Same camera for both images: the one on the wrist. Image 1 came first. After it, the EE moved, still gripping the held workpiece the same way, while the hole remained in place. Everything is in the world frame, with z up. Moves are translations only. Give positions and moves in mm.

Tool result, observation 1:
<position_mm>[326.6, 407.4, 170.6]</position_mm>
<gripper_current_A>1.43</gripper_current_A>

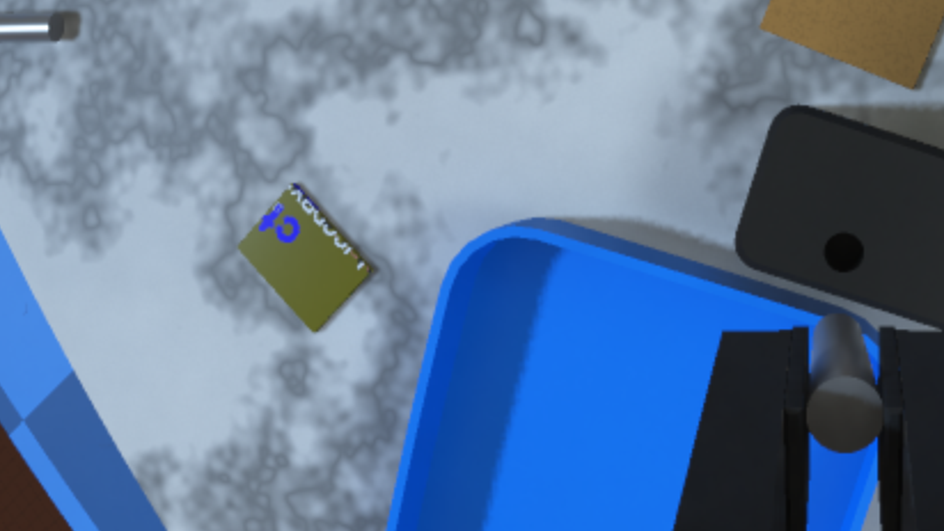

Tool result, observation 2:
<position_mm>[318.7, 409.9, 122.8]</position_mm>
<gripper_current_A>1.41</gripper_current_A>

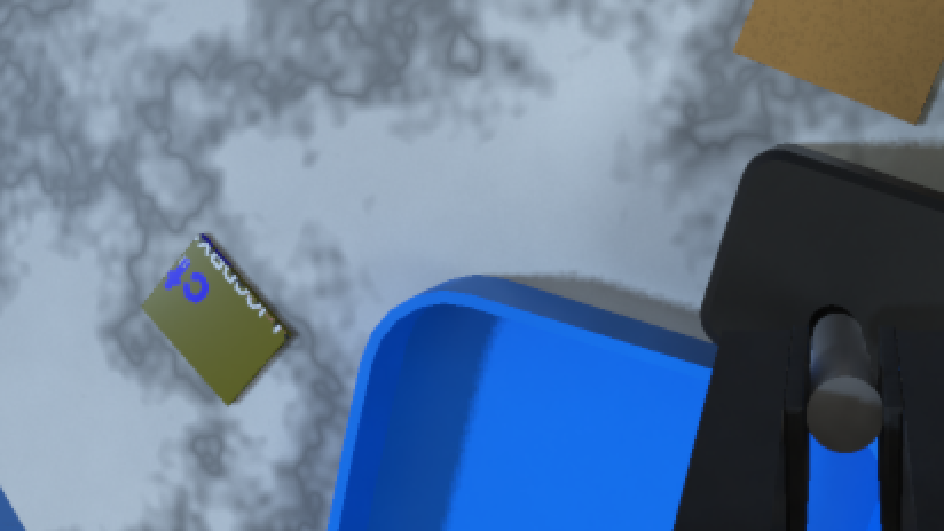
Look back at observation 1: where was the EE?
[326.6, 407.4, 170.6]
